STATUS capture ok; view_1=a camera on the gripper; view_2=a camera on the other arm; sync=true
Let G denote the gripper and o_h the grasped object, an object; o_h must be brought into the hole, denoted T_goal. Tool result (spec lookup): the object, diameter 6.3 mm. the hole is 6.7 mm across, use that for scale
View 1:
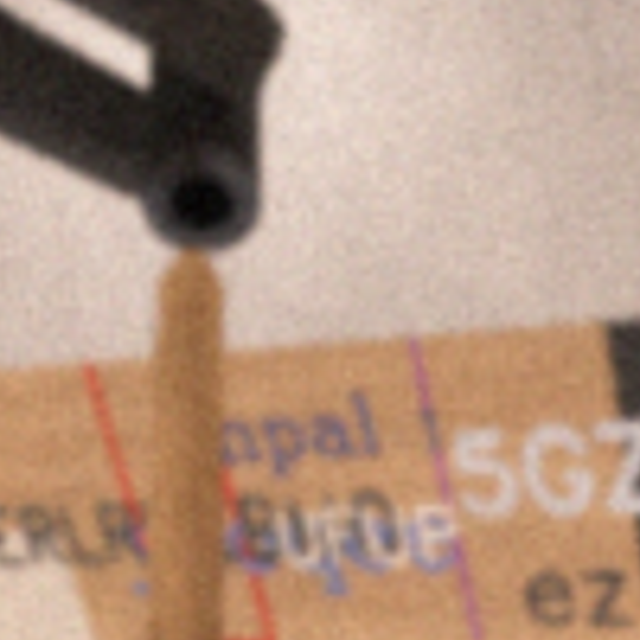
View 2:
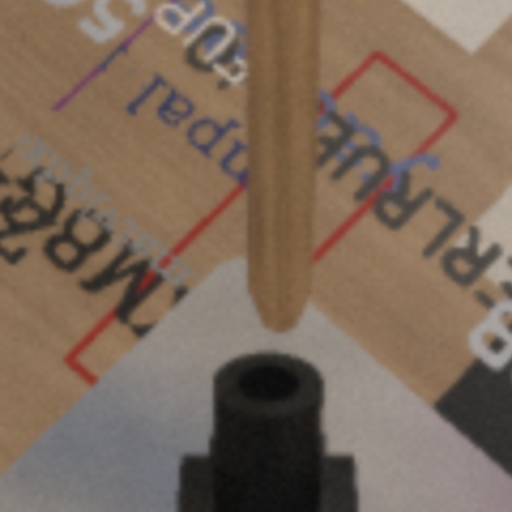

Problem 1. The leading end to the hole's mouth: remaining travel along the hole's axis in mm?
7.6 mm
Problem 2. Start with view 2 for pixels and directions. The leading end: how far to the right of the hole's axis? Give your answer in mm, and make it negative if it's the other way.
1.1
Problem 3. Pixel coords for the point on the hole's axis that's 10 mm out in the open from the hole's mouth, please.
(268, 298)
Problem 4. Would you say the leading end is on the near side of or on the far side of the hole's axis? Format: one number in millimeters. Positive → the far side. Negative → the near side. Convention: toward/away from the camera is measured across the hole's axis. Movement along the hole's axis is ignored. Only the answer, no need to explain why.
-0.4
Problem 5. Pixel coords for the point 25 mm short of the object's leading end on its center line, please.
(282, 67)
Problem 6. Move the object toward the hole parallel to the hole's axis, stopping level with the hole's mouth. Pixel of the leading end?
(279, 385)
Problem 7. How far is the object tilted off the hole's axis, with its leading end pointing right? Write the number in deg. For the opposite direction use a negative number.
0.0
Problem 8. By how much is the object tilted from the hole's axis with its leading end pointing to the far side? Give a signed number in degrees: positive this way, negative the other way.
0.0
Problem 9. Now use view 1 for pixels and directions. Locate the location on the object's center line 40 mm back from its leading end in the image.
(185, 595)
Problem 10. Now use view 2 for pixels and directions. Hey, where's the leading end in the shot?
(280, 322)
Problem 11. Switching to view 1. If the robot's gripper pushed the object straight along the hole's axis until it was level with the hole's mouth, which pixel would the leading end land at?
(192, 211)
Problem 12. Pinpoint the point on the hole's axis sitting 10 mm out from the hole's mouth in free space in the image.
(200, 274)
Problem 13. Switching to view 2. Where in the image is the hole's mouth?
(268, 383)
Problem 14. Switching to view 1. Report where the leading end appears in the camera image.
(191, 264)
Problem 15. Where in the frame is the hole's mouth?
(202, 204)
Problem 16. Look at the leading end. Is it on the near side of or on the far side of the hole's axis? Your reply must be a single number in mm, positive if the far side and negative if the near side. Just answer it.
0.9
